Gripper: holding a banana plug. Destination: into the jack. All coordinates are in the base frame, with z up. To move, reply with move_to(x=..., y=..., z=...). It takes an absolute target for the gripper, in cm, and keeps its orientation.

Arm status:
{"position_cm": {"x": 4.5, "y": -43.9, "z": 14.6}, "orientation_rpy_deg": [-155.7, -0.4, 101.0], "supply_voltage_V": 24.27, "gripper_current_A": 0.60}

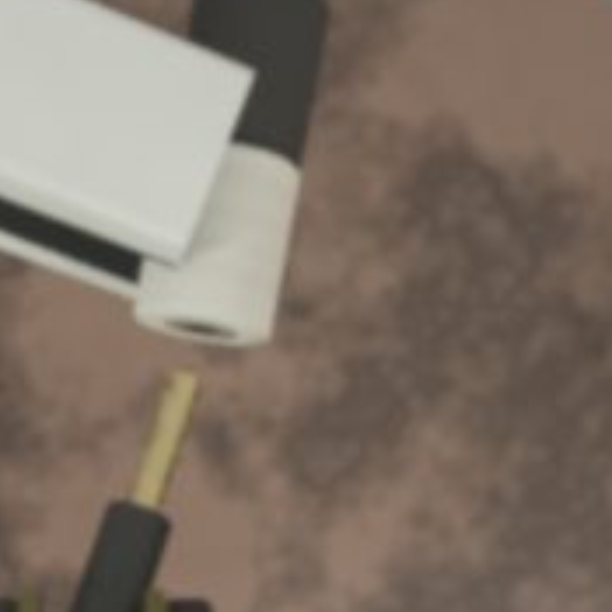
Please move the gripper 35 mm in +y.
move_to(x=4.5, y=-40.4, z=14.6)
